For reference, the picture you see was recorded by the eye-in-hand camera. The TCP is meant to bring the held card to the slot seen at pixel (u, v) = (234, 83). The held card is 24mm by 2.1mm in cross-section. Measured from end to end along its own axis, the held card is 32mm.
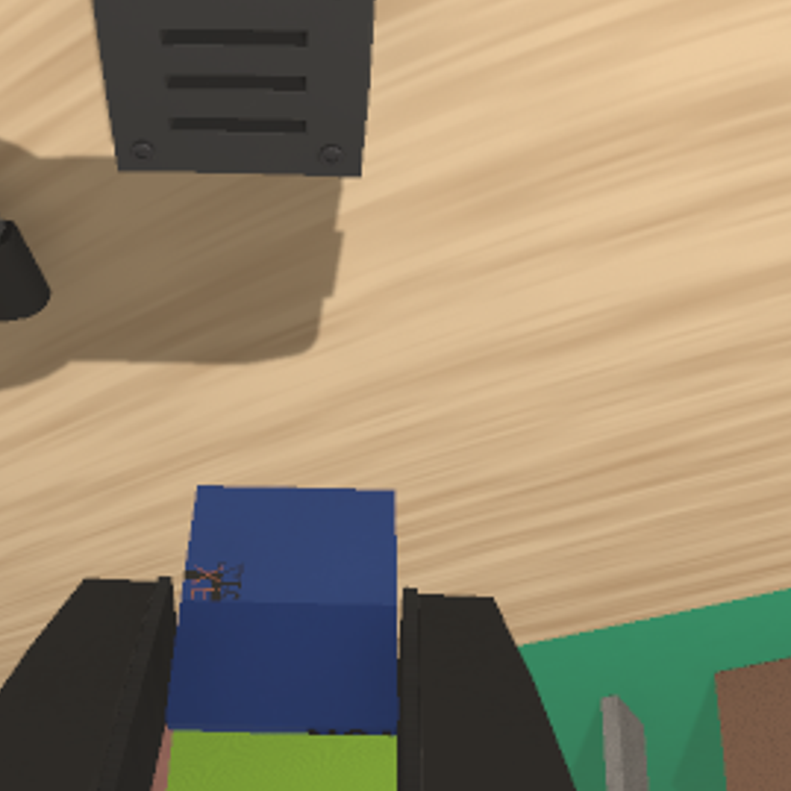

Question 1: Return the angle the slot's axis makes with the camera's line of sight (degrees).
34 degrees
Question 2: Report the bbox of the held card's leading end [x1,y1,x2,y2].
[197, 484, 395, 500]
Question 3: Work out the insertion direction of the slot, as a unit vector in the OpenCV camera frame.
[0.00, -0.88, 0.48]
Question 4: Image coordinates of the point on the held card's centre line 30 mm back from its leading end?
(282, 712)
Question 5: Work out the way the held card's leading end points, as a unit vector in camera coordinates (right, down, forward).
[-0.04, -0.82, 0.57]
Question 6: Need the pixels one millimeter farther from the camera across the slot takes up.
4.6
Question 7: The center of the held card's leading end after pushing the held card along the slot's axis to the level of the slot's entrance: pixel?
(344, 95)
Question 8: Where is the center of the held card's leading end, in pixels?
(296, 491)
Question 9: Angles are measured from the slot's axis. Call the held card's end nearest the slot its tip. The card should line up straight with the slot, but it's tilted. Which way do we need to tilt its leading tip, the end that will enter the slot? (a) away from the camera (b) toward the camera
b
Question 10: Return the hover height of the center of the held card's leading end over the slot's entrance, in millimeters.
84 mm
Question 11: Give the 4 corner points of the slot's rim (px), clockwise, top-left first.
(164, 75), (306, 77), (306, 92), (165, 89)
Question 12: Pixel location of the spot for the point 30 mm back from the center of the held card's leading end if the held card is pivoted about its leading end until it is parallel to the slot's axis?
(276, 726)
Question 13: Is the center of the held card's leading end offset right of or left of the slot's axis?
Right
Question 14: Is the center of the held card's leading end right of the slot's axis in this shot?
Yes
